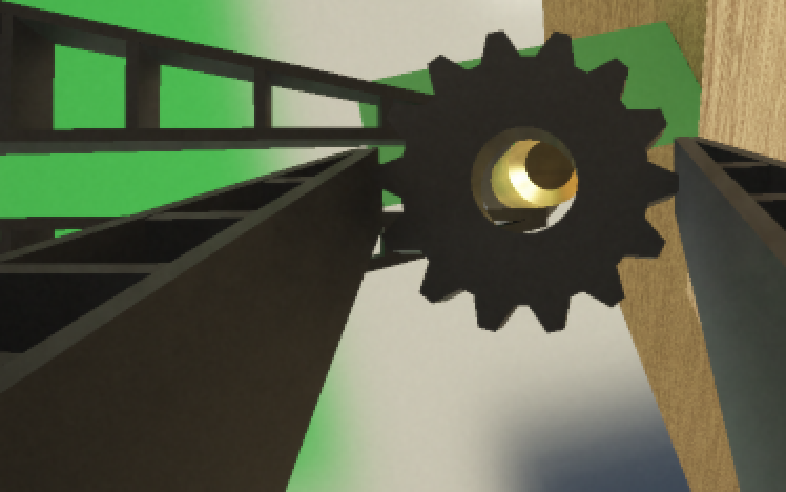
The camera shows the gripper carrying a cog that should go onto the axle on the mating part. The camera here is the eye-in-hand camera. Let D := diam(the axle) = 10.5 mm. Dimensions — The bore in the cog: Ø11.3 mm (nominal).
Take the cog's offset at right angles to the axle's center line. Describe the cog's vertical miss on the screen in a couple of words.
Too far down
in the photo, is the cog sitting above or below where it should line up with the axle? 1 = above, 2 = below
2
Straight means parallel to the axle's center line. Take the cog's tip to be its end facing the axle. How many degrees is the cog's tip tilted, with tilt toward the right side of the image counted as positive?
7°
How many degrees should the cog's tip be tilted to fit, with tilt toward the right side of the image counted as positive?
-7°
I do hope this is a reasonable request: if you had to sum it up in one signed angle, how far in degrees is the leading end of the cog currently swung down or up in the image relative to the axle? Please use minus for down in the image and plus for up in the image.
-3°
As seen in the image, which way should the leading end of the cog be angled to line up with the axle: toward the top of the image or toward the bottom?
top
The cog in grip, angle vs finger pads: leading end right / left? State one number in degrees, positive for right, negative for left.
0
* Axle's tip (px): (549, 165)
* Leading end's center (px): (529, 188)
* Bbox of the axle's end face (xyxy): [524, 140, 574, 189]
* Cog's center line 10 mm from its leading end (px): (524, 181)
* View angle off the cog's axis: 5°
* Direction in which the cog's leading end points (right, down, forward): [-0.04, 0.12, 0.99]
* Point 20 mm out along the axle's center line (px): (567, 156)
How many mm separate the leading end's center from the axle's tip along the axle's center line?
Hard to tell when looking along the axis: about 7 to 23 mm. A side view would settle it.
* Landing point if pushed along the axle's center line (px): (520, 191)
